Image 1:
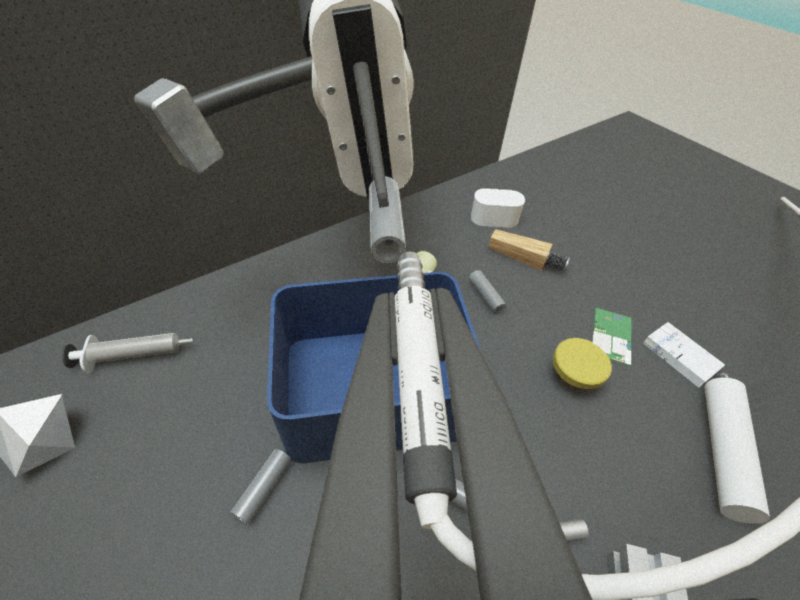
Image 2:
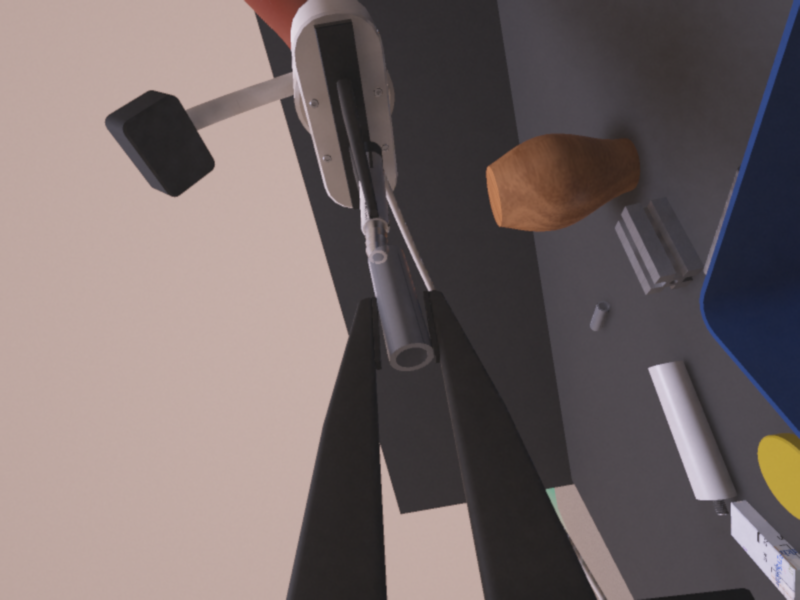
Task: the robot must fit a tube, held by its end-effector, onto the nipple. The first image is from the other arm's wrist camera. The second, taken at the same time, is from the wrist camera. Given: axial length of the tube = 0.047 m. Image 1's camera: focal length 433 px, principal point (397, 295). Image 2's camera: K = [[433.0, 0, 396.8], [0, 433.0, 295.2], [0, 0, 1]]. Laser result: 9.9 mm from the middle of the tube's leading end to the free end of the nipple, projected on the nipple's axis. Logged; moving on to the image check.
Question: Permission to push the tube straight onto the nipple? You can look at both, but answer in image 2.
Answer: Not yet. Tilt the tube's tail end 6° left, pivoting on its leading end. Shift the tube 3.2 mm left and 8.0 mm away from the camera. Then push it straight on.
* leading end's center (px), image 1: (388, 250)
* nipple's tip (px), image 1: (409, 259)
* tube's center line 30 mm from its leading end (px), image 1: (385, 209)
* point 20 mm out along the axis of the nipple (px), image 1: (405, 224)
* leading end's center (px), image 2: (386, 258)
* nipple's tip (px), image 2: (378, 257)
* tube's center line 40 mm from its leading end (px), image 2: (407, 340)
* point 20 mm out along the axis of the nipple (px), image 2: (380, 293)
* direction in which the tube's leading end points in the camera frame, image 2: [-0.18, -0.70, 0.69]
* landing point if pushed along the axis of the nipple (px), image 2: (384, 241)
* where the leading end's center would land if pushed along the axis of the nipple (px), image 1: (389, 267)
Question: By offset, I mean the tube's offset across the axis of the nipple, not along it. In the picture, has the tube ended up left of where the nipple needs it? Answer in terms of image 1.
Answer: Yes
